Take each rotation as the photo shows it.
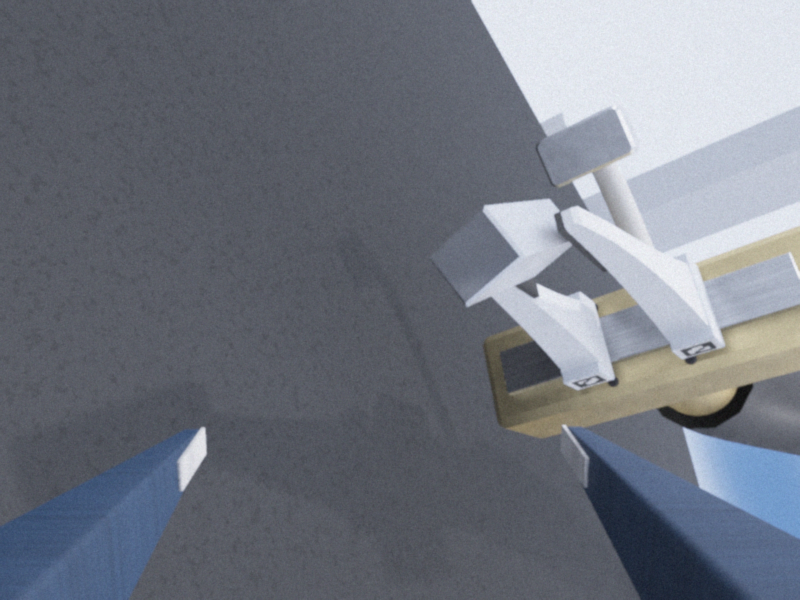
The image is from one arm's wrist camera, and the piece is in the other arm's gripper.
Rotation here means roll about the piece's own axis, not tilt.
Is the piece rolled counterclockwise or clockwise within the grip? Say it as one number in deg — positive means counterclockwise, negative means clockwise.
18

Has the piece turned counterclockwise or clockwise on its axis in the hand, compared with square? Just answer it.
Counterclockwise
